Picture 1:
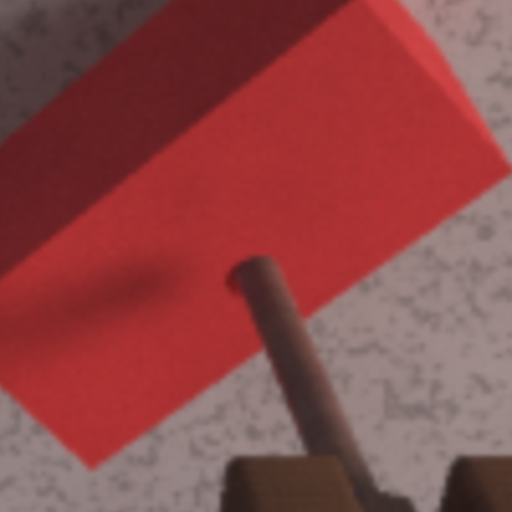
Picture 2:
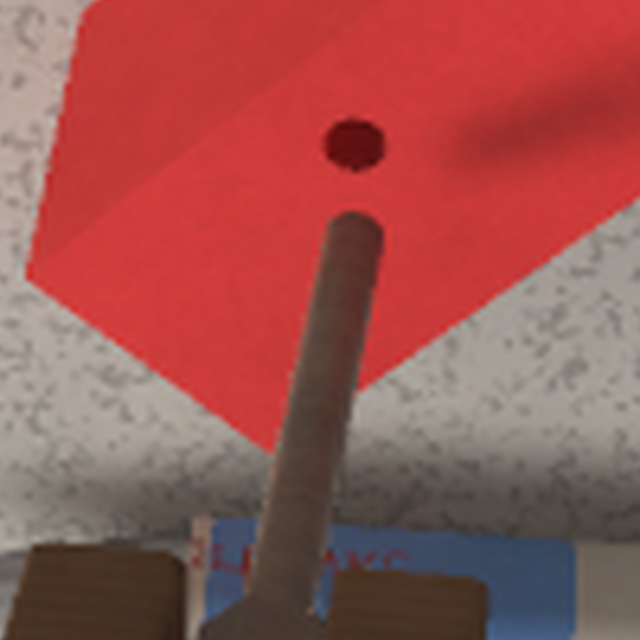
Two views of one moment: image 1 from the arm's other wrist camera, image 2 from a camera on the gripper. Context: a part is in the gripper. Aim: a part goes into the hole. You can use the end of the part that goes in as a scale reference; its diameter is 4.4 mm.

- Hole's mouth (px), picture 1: (248, 280)
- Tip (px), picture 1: (258, 274)
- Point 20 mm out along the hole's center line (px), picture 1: (275, 384)
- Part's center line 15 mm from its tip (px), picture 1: (293, 356)
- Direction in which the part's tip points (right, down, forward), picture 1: [0.00, -0.53, 0.85]
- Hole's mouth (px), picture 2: (355, 145)
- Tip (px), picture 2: (354, 235)
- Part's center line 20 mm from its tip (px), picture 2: (316, 422)
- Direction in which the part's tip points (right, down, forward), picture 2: [0.02, -0.63, 0.77]
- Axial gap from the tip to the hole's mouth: 5.6 mm
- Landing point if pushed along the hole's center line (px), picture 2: (357, 187)
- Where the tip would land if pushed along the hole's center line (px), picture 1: (251, 248)
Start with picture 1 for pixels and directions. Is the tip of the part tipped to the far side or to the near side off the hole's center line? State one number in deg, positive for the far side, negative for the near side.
-3
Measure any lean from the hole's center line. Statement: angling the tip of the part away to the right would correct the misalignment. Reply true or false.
true
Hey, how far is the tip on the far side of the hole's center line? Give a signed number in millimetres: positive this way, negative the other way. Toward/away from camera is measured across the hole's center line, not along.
-3.7
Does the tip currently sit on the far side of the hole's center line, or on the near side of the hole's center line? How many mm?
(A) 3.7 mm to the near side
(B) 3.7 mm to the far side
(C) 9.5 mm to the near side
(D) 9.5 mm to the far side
A
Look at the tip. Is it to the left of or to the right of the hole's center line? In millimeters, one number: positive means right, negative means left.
1.1
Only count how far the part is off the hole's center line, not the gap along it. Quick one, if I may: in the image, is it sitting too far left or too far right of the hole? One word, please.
right
